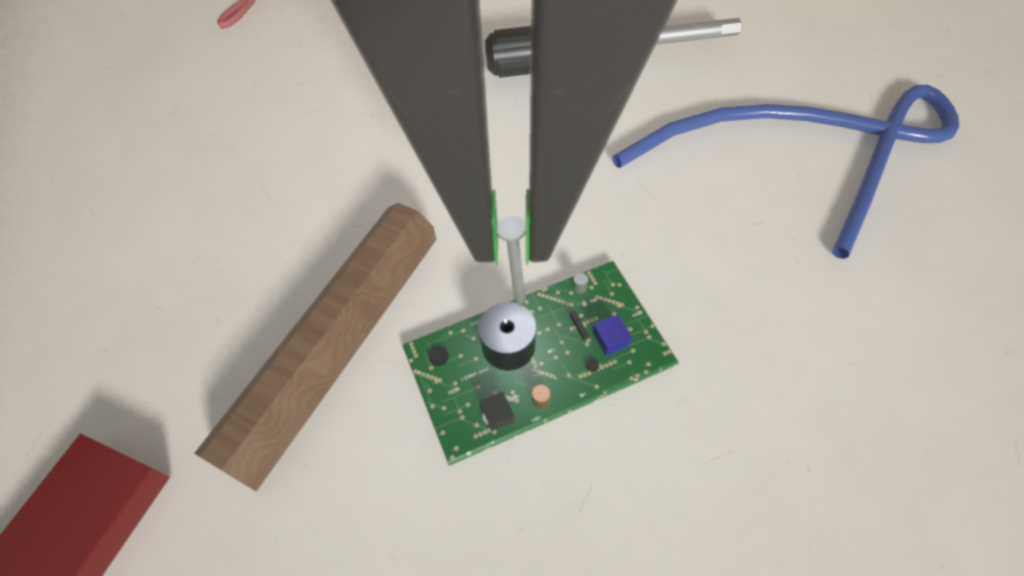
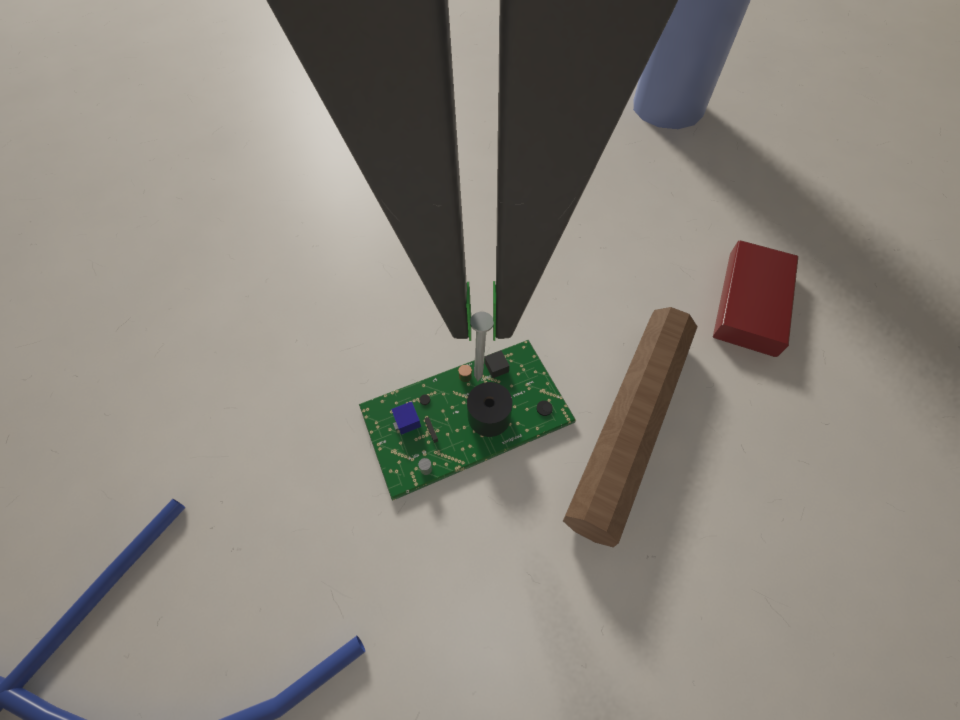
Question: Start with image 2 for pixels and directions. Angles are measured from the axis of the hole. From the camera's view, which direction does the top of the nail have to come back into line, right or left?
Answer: Left
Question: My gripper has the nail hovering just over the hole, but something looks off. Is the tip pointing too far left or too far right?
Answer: Too far left.
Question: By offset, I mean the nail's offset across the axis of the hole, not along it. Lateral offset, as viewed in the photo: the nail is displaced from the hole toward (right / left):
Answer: Left
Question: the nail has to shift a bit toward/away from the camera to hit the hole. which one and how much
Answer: toward, 1 mm
